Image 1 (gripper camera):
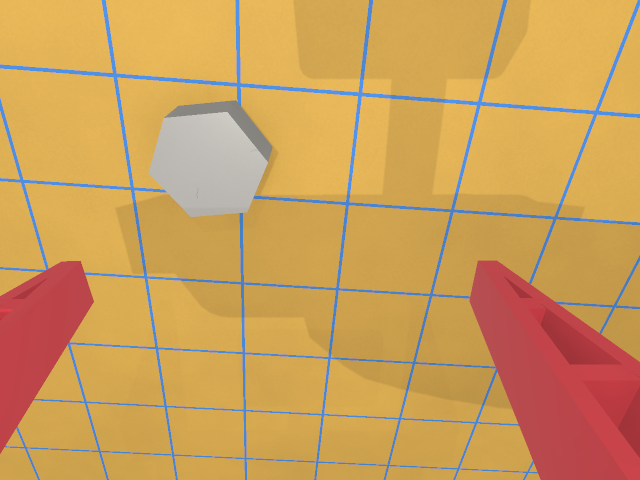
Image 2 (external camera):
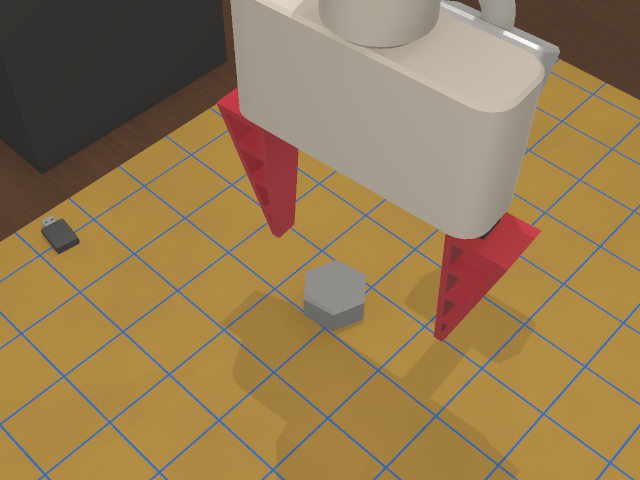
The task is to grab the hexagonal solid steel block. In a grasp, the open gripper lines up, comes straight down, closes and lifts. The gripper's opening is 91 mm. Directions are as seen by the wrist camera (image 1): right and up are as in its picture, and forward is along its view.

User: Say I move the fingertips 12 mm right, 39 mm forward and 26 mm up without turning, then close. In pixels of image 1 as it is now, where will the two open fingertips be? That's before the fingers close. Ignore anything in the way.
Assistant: (186, 190) and (467, 189)

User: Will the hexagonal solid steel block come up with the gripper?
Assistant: No.

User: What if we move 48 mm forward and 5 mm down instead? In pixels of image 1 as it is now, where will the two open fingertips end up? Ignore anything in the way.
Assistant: (160, 283) and (424, 283)

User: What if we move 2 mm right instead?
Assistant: (94, 281) and (480, 280)

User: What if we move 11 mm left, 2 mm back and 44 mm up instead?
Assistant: (36, 94) and (427, 93)
